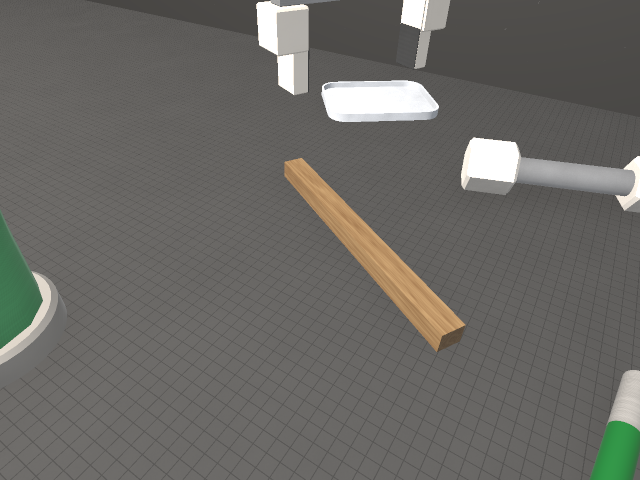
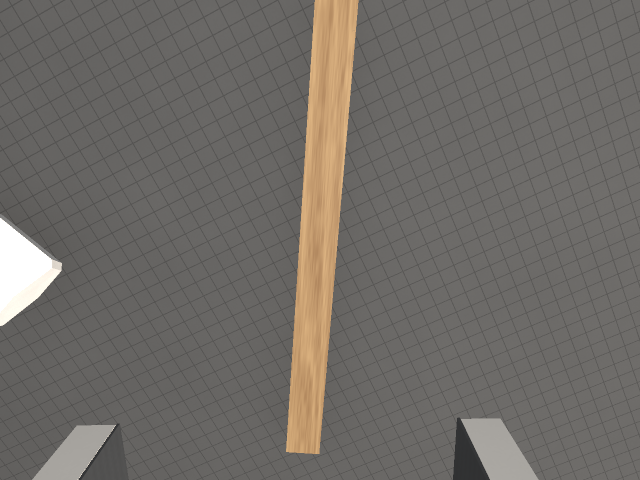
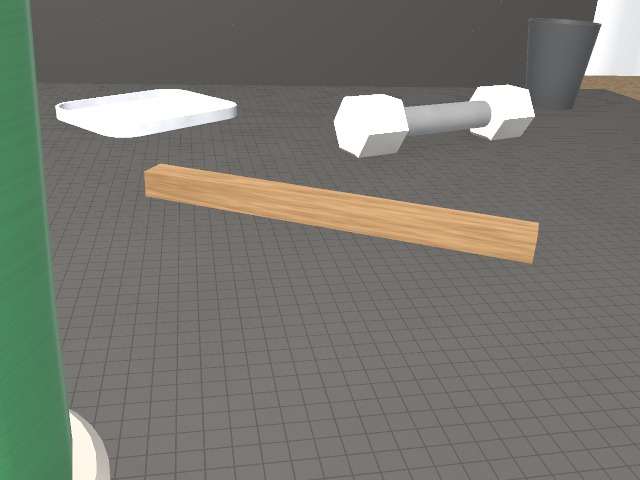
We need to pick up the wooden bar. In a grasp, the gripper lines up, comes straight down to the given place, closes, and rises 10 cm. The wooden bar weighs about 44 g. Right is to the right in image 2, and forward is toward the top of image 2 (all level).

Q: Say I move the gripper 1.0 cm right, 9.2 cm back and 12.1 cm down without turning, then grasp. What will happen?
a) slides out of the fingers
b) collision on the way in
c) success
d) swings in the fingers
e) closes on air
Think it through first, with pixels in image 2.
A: Open fingertips: [250, 436] and [398, 434]
Their height above the table: 0.6 cm
Way in: clear.
The fingers overlap it by 1.0 cm from their tips.
Width at the pads: 1.9 cm
Once gripped, the pads press on it head-on.
Weight: about 44 g
Center of mass: [317, 249], 11.3 cm horizontally from the middle of where it's gripped
The pads can hold that.
Answer: c

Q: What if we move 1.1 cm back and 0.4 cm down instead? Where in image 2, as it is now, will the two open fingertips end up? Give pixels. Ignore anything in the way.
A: [136, 477] and [447, 472]

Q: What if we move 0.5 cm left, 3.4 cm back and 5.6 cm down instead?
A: [182, 423] and [395, 420]

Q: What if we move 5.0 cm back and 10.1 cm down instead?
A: [221, 394] and [388, 391]

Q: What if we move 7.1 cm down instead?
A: [199, 331] and [403, 328]

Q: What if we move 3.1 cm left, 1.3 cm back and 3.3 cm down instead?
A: [80, 417] and [332, 413]

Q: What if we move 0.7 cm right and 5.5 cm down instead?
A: [205, 350] and [429, 346]
